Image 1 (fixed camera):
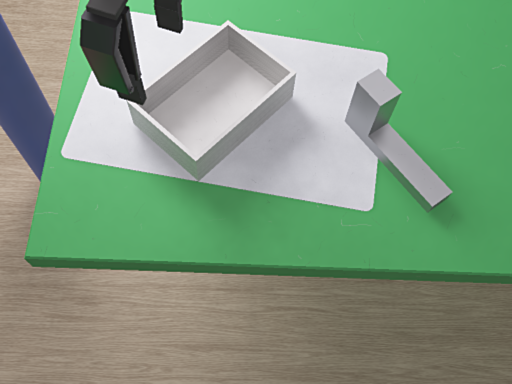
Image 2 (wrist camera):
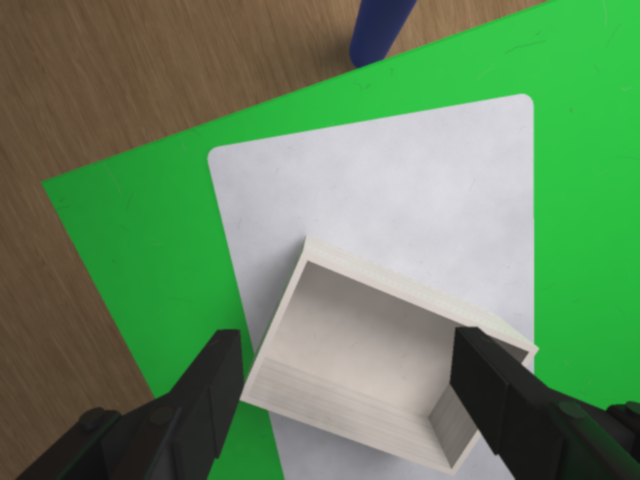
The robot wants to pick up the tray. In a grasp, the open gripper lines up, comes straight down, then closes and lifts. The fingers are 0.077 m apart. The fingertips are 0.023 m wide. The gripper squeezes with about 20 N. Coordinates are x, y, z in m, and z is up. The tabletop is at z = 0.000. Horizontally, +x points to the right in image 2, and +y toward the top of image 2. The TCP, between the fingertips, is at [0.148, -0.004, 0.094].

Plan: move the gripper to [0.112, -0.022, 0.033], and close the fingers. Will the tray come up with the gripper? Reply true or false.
true

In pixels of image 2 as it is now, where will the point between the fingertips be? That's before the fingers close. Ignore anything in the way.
[275, 322]

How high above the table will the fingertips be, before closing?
0.033 m

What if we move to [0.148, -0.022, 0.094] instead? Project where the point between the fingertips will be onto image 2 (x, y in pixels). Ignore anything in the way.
[346, 399]

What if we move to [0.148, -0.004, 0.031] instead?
[336, 290]

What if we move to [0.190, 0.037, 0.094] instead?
[473, 251]

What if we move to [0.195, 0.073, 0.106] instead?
[532, 131]

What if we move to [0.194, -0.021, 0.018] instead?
[407, 307]

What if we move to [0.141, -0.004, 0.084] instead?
[328, 342]

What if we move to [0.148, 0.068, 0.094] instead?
[352, 155]

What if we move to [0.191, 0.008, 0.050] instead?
[423, 283]
